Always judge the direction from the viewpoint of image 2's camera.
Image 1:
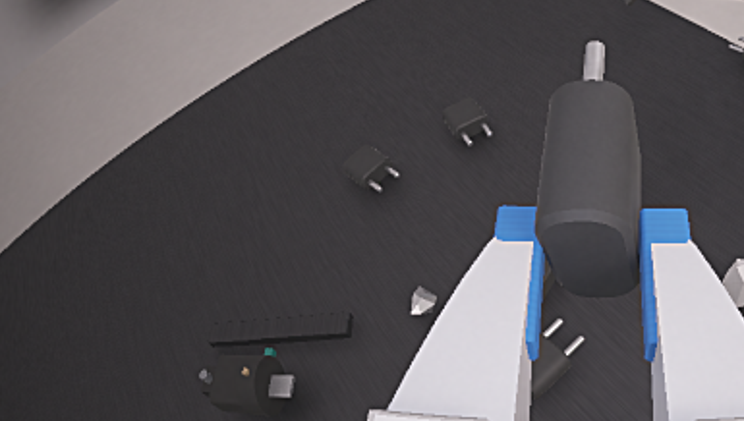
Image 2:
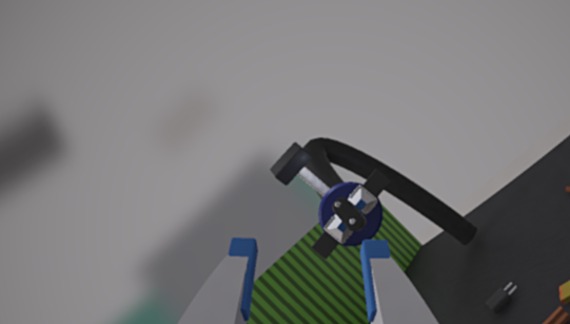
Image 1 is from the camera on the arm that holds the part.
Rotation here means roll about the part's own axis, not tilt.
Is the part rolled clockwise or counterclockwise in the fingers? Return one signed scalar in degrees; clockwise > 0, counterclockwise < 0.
9
